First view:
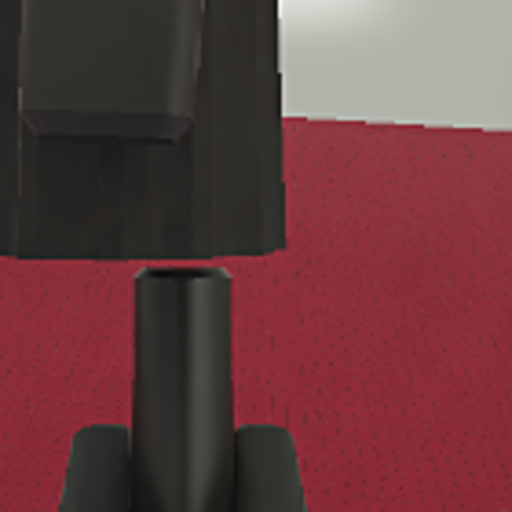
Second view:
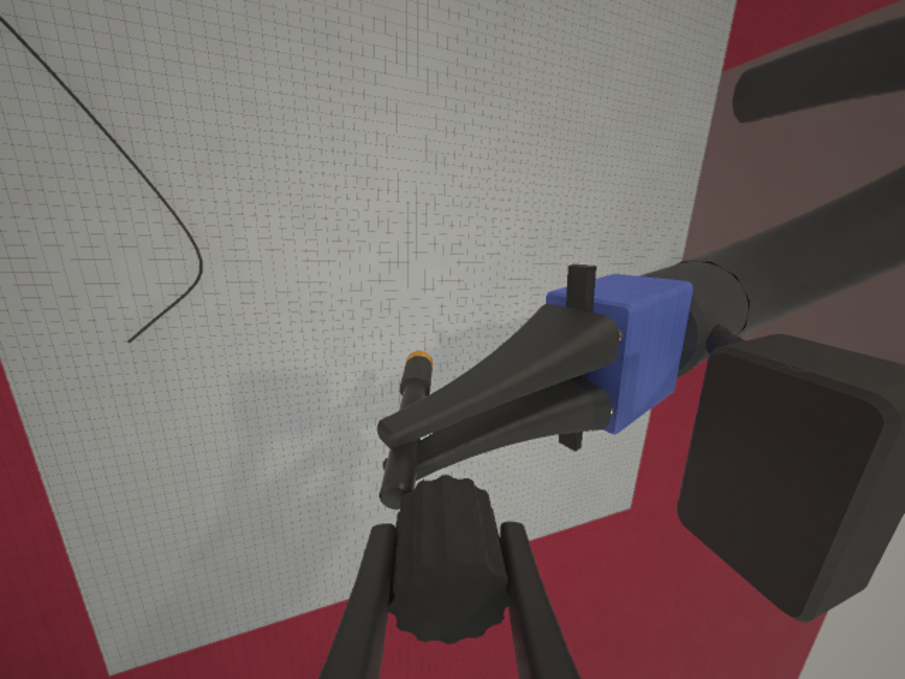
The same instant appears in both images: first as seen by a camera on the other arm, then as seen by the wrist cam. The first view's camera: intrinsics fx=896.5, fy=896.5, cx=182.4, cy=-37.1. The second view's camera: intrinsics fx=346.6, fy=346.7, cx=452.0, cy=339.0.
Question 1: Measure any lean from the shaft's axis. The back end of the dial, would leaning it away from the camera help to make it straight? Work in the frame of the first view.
Yes
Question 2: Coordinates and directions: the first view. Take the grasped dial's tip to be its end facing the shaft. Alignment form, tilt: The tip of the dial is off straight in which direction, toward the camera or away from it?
The tip is off straight by 3° away from the camera.
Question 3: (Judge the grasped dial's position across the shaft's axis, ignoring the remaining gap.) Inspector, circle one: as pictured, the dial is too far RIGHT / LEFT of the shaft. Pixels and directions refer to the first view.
Left
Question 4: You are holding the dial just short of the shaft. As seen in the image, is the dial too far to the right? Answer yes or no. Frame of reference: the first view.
No
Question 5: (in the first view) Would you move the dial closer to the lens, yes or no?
No
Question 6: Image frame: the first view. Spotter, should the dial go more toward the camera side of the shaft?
No
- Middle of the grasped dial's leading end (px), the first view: (132, 250)
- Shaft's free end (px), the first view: (182, 267)
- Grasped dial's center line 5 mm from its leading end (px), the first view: (132, 185)
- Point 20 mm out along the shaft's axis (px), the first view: (182, 53)
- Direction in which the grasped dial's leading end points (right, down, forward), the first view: [0.01, 0.97, -0.25]
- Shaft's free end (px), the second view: (396, 498)
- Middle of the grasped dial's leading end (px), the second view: (445, 513)
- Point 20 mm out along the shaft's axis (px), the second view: (382, 576)
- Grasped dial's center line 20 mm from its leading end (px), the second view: (450, 594)
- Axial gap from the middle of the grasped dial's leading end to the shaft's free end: 1.6 mm
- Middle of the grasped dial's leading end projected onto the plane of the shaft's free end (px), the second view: (445, 508)
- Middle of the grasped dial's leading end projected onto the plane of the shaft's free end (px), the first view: (131, 270)
